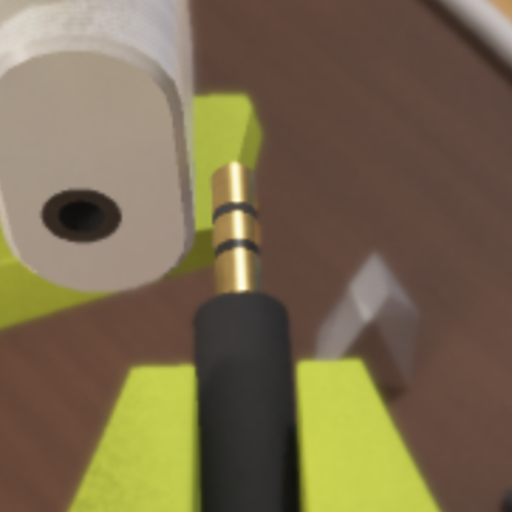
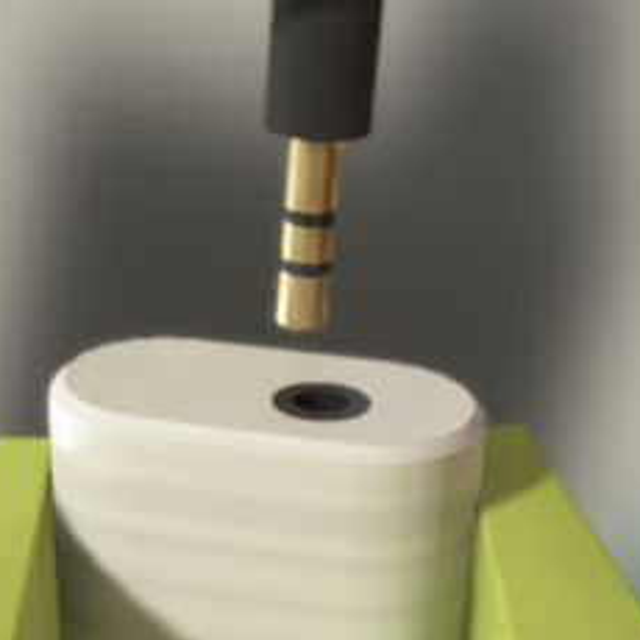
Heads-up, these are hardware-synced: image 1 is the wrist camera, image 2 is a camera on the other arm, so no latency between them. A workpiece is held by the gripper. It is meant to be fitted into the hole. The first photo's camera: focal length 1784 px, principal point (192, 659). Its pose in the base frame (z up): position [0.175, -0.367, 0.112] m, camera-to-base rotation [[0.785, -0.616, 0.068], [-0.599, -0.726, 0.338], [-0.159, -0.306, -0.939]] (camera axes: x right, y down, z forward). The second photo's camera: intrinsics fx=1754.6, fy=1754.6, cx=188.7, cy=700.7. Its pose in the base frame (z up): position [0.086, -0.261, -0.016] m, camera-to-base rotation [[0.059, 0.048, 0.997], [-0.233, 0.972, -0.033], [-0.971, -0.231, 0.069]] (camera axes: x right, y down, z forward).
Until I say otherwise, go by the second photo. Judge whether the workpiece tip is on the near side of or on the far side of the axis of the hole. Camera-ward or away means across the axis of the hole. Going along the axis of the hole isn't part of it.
Far side

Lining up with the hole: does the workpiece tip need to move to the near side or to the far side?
Near side

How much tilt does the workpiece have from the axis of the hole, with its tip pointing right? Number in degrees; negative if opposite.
-2

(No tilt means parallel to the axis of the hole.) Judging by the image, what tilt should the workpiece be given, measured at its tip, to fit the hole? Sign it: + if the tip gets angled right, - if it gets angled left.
2°
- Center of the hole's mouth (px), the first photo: (81, 216)
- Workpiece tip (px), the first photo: (232, 173)
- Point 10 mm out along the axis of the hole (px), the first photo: (79, 315)
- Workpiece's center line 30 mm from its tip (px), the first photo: (251, 504)
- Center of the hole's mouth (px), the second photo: (320, 401)
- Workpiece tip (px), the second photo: (300, 327)
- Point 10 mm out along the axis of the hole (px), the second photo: (329, 252)
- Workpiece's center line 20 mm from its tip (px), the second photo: (324, 35)
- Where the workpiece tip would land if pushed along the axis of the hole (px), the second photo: (300, 329)
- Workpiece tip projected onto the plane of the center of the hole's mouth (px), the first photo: (232, 171)

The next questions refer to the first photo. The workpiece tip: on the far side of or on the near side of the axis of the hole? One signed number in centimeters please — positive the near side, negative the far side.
0.53

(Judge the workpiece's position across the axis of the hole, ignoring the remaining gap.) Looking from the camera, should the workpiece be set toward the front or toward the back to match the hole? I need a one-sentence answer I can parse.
It should be set toward the back.
